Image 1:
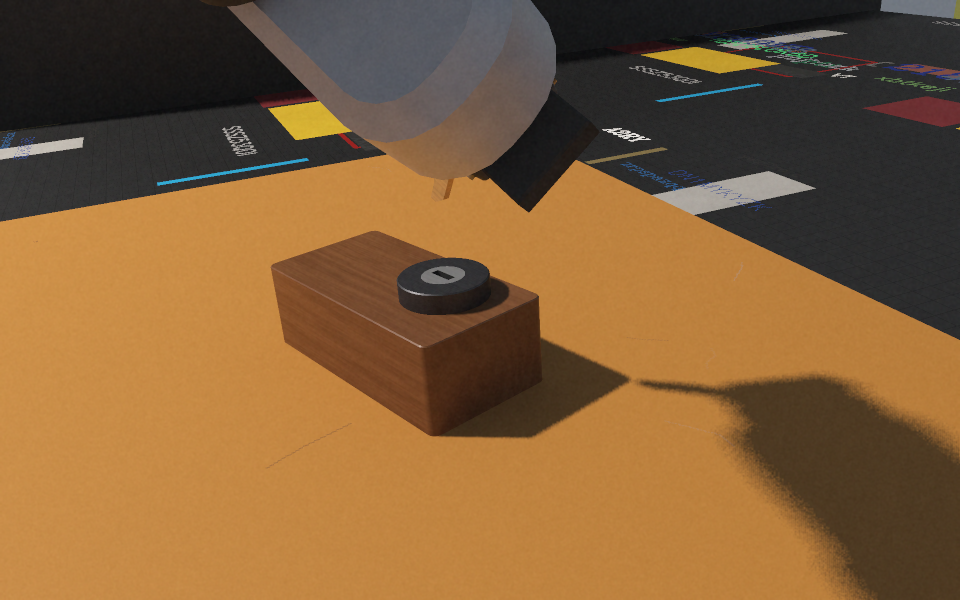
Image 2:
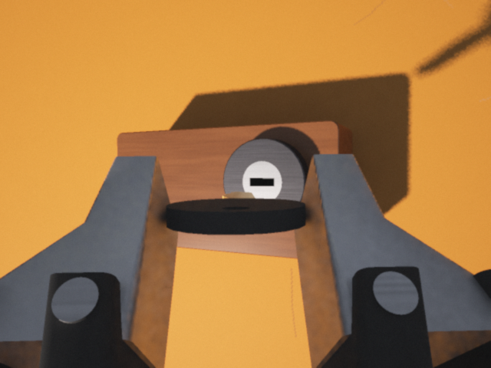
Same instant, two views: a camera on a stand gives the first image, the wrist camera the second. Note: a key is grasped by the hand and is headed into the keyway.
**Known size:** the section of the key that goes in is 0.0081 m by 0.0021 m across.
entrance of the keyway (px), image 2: [261, 182]
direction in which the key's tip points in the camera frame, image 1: [-0.23, 0.70, 0.68]
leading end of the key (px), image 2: [235, 195]
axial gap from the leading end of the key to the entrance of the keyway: 26.7 mm
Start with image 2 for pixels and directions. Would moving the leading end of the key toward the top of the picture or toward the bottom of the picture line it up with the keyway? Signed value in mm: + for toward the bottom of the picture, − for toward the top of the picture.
-2.7
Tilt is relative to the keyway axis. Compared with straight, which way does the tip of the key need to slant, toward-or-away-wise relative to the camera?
Toward the camera
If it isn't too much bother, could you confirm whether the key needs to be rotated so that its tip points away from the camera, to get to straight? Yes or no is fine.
No
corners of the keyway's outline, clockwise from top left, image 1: [431, 272], [438, 270], [455, 277], [448, 280]
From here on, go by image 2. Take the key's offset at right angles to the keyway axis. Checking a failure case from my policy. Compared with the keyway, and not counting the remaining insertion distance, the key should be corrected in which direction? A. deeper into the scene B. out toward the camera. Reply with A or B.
A
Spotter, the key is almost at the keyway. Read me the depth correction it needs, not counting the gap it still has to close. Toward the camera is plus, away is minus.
-2.7 mm
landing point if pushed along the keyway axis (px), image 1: [443, 279]
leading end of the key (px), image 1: [435, 198]
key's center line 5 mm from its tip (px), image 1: [439, 185]
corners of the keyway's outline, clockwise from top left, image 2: [249, 178], [274, 178], [274, 186], [249, 186]
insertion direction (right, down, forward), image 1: [0.07, 0.90, 0.42]
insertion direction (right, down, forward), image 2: [0.41, -0.06, 0.91]
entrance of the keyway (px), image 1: [443, 275]
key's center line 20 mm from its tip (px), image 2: [236, 202]
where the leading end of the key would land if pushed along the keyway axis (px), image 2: [270, 188]
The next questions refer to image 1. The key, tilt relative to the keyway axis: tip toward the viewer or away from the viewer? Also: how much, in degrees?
away, 21 degrees
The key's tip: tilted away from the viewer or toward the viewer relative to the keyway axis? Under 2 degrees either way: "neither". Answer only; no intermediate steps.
away
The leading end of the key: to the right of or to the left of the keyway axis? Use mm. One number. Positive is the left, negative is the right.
0.0
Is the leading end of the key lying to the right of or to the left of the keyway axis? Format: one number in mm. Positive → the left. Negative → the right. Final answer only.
0.0
